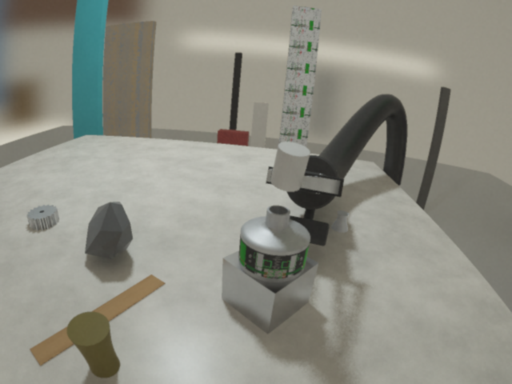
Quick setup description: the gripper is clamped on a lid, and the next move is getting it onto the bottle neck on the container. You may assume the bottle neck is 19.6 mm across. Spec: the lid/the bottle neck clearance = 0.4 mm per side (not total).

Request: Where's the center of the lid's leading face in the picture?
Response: (285, 182)

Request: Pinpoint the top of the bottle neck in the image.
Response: (278, 210)

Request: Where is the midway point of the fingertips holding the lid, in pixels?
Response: (286, 178)

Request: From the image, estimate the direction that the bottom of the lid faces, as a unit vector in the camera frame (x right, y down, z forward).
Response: [-0.16, 0.82, 0.55]

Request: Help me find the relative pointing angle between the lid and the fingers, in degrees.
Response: 117

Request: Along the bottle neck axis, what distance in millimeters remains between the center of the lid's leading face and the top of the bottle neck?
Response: 22.6 mm

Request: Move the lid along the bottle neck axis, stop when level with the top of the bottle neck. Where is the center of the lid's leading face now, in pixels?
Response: (282, 208)

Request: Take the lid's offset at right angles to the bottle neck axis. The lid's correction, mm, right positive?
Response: -2.7 mm

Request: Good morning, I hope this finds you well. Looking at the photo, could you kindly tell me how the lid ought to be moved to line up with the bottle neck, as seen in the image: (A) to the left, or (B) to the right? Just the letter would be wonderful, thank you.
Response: A

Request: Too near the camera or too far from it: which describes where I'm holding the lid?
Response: Too far from it.

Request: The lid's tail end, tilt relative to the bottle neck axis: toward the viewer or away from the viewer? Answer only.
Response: Toward

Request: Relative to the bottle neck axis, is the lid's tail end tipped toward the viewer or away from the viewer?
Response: Toward
